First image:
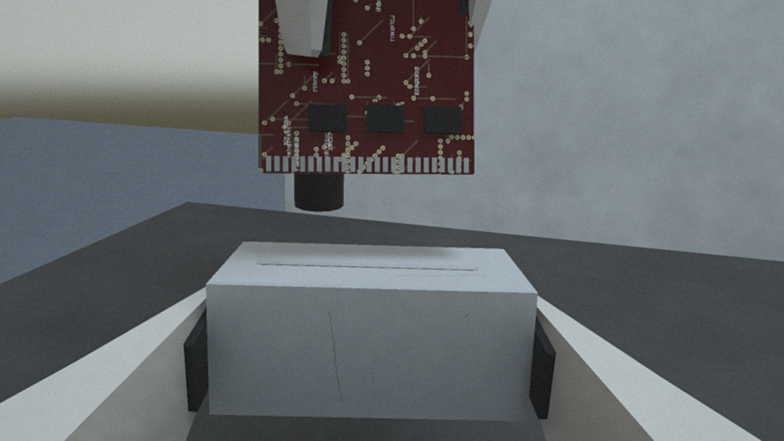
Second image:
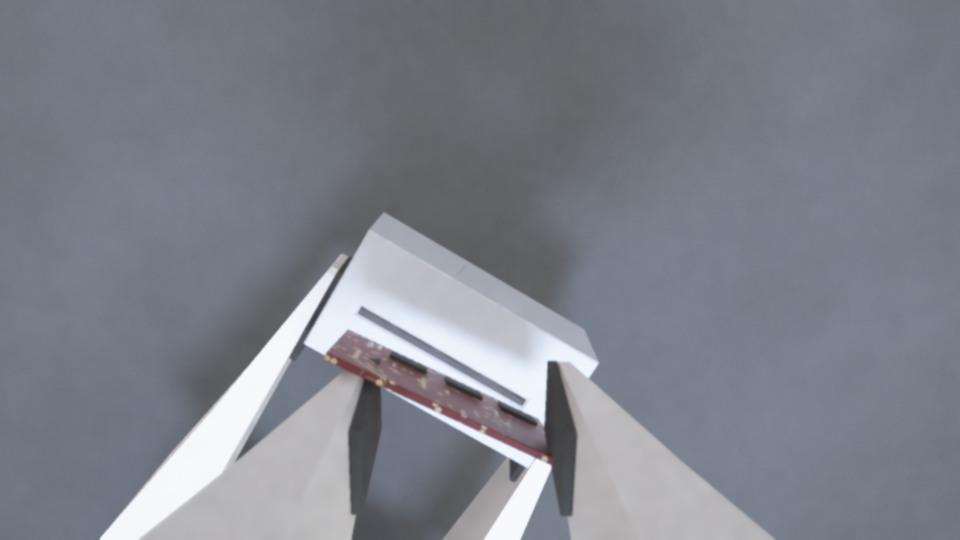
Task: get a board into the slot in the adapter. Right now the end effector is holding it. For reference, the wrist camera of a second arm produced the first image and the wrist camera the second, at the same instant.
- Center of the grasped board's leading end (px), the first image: (368, 173)
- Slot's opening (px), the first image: (367, 265)
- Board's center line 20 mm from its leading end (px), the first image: (368, 91)
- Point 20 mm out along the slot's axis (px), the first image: (370, 185)
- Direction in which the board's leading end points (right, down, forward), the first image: [0.00, 1.00, -0.01]
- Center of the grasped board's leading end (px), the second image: (442, 376)
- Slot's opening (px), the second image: (442, 357)
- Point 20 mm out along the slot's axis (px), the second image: (439, 384)
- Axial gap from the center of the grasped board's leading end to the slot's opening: 22.3 mm
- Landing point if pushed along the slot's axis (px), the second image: (446, 347)
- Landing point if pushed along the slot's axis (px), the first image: (365, 262)

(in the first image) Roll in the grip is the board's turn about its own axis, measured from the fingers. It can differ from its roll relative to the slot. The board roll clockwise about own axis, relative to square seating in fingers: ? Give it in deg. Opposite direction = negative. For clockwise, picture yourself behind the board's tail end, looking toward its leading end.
25

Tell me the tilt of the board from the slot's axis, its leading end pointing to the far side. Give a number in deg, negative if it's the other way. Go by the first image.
-12

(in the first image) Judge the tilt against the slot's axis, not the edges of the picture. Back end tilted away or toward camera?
away

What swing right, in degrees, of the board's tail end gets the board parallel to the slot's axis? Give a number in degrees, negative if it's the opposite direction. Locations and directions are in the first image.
2

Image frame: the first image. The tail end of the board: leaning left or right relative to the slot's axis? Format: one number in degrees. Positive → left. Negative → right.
2

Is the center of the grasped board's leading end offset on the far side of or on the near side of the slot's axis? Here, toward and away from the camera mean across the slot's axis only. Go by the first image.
Far side

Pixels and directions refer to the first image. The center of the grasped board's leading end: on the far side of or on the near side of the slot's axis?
Far side

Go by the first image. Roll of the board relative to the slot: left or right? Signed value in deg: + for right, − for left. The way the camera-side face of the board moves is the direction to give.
5

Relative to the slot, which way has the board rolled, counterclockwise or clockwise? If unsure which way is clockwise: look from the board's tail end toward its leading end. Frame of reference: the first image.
Counterclockwise

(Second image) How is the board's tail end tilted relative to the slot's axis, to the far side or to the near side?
Near side

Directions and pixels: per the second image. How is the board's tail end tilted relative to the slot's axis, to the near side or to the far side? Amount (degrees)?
12 degrees to the near side
